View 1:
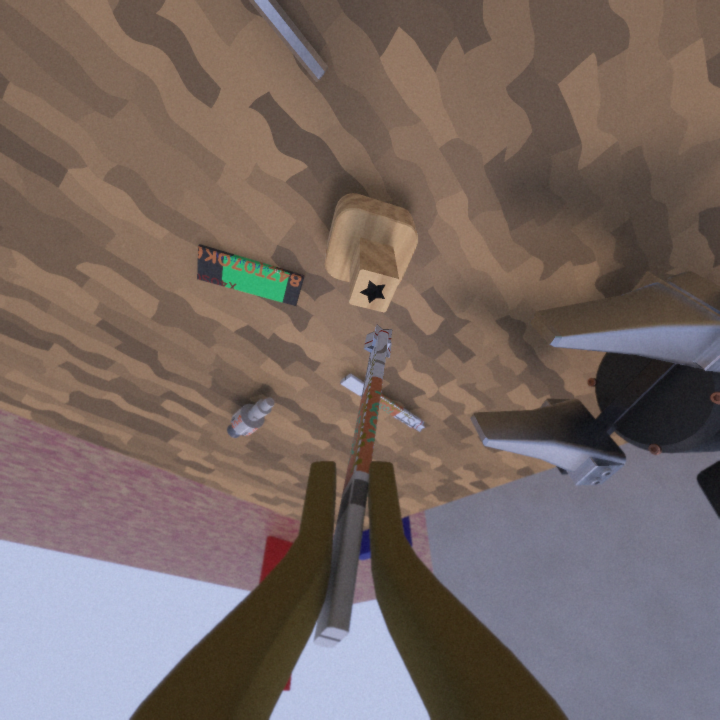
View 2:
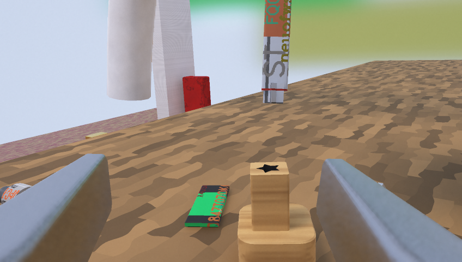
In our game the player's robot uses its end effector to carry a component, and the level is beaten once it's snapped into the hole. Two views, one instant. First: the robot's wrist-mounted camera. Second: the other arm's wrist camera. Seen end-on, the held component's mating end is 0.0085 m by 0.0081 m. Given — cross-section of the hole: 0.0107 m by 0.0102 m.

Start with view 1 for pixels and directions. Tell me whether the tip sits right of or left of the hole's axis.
right
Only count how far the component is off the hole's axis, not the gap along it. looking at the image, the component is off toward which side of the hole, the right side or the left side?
the right side
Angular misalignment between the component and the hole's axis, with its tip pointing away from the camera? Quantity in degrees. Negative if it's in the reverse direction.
+8
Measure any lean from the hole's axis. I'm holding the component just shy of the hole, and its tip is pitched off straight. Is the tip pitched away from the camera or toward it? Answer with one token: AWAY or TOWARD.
AWAY
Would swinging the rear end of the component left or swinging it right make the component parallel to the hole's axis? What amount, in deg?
right, 8 degrees
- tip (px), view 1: [380, 334]
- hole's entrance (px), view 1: [373, 292]
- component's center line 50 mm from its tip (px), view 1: [358, 467]
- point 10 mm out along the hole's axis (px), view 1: [374, 307]
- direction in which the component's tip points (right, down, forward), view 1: [0.14, -0.61, 0.78]
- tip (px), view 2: [273, 103]
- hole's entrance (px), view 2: [268, 168]
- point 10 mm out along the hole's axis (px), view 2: [268, 145]
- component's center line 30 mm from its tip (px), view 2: [276, 29]
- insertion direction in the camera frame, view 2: [0.05, 0.97, 0.24]
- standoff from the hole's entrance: 28.2 mm
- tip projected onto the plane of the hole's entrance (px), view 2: [275, 168]
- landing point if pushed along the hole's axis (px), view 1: [376, 286]
